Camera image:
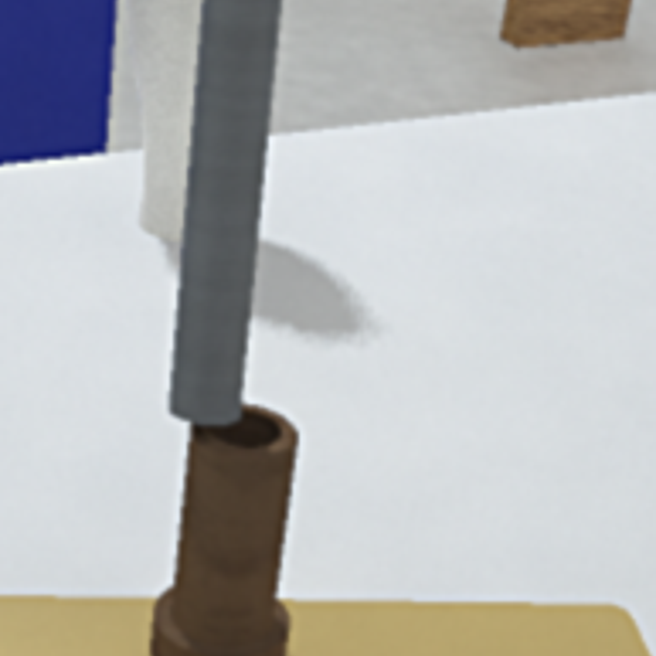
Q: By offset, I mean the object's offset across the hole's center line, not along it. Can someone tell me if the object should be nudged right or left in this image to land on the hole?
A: It should be nudged right.
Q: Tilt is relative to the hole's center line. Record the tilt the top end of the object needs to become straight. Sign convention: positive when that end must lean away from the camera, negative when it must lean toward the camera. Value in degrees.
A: -8°
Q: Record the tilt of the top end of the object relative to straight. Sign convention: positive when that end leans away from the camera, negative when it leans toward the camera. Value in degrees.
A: 8°
